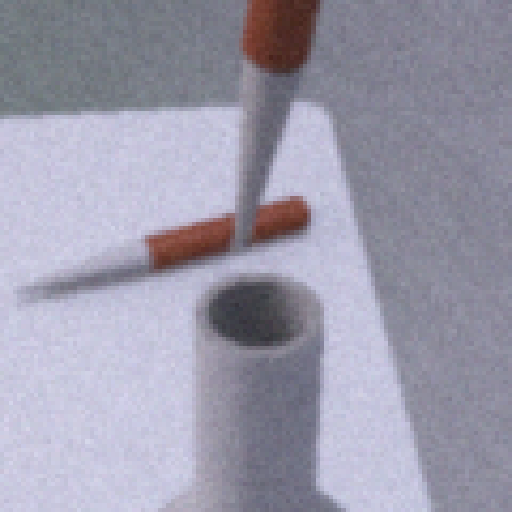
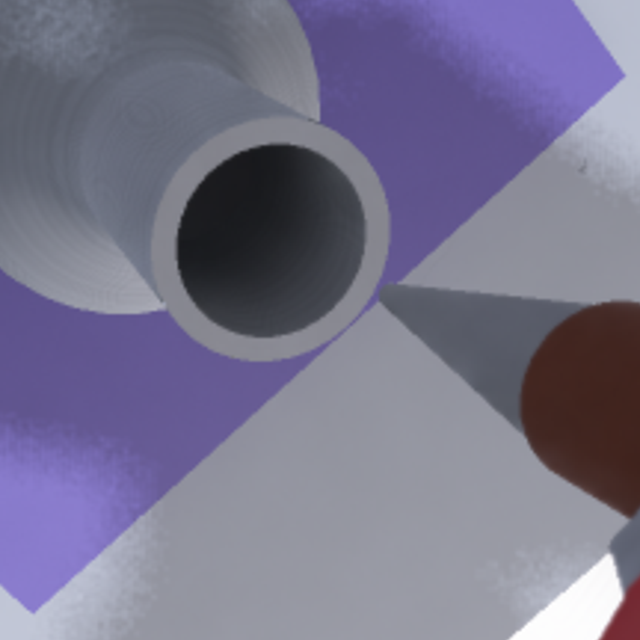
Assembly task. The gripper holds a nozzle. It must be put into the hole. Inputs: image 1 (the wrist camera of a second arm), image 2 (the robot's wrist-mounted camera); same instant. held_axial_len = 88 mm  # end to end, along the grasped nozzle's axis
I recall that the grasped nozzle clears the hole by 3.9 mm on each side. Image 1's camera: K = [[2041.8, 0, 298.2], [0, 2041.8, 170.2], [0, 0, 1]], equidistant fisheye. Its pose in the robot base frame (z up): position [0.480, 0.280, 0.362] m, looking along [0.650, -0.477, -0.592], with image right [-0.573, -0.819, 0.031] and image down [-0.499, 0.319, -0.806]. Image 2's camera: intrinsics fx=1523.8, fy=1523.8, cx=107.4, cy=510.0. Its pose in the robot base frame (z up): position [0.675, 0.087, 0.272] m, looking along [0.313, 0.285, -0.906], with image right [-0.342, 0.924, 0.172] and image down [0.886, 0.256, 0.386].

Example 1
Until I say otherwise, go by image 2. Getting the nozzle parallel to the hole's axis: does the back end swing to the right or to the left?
right
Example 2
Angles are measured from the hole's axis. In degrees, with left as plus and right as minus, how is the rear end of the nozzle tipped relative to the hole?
+2°
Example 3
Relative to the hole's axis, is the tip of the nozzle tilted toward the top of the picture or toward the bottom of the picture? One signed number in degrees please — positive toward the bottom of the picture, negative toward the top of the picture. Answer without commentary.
7
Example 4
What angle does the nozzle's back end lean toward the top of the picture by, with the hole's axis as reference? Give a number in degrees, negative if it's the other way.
7
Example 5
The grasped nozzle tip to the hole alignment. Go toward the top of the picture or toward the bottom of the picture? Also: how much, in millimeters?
0.7 mm up
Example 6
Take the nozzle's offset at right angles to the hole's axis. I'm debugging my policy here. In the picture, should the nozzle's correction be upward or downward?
Upward
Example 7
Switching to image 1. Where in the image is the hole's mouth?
(259, 313)
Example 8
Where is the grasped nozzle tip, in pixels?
(238, 251)
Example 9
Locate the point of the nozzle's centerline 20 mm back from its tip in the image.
(256, 153)
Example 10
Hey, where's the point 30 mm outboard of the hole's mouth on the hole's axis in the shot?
(263, 166)
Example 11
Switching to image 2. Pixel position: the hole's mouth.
(271, 243)
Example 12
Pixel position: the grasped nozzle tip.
(389, 295)
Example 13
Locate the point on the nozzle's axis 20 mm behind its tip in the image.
(481, 336)
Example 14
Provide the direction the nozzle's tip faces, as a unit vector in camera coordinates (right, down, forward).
[-0.13, -0.27, 0.95]
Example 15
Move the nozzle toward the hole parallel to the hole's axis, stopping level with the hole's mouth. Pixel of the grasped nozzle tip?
(328, 248)
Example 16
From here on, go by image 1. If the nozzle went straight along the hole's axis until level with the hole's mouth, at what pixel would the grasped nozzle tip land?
(237, 328)
